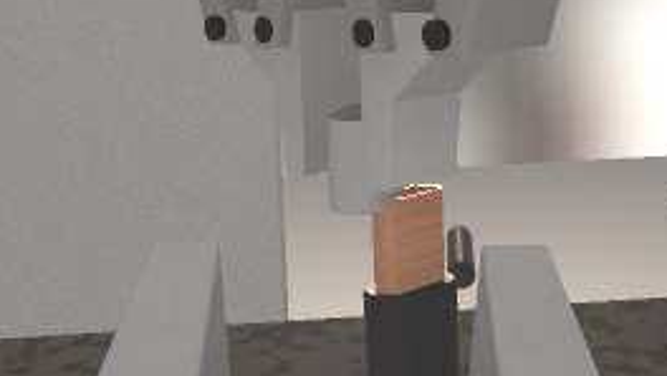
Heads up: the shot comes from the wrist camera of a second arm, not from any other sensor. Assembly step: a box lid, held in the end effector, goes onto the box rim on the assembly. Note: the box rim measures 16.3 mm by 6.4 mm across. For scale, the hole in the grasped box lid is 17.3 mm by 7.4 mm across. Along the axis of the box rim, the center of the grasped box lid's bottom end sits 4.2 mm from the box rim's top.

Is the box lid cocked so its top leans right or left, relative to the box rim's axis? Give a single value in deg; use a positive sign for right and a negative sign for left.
1
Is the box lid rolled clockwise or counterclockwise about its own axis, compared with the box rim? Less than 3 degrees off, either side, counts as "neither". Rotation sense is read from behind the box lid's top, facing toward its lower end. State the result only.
Counterclockwise
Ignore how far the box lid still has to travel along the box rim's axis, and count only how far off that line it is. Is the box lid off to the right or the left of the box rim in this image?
The left
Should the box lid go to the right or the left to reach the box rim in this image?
The right
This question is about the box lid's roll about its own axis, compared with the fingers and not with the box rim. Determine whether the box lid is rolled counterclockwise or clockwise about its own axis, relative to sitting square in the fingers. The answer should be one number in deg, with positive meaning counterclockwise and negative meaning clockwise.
32
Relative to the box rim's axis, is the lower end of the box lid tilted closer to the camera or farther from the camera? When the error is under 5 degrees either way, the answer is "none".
none
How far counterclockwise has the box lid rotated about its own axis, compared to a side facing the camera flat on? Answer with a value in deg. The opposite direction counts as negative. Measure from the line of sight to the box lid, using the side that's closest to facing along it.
-16
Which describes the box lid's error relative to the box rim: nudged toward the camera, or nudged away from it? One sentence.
It's nudged toward the camera.
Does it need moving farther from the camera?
Yes.
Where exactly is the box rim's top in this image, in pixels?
(407, 191)
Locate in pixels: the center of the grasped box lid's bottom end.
(367, 200)
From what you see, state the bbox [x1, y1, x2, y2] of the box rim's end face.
[371, 184, 442, 200]
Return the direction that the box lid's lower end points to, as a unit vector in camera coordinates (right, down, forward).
[0.02, 1.00, 0.10]
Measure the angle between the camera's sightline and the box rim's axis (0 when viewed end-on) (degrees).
78 degrees
